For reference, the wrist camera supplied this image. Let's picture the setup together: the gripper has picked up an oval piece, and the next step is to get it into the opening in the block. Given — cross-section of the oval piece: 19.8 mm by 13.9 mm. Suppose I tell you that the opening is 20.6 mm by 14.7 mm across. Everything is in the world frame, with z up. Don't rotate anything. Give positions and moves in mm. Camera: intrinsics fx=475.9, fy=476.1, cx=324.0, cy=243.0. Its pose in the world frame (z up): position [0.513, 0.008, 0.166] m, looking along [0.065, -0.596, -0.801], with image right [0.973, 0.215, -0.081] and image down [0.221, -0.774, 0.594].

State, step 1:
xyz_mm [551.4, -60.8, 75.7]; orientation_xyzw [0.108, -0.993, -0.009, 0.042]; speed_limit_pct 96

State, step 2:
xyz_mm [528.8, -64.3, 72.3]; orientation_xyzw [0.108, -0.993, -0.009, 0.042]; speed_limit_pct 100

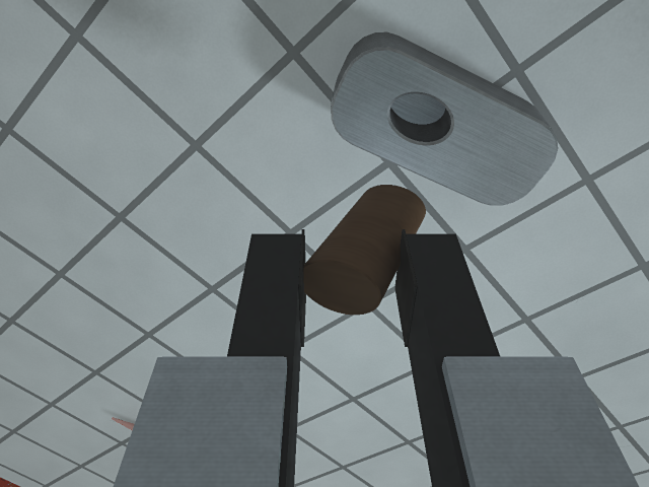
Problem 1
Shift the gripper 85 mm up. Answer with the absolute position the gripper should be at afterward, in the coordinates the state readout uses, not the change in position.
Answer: [528.8, -64.3, 157.3]

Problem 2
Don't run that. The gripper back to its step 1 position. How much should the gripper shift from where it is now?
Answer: [22.6, 3.5, 3.4]
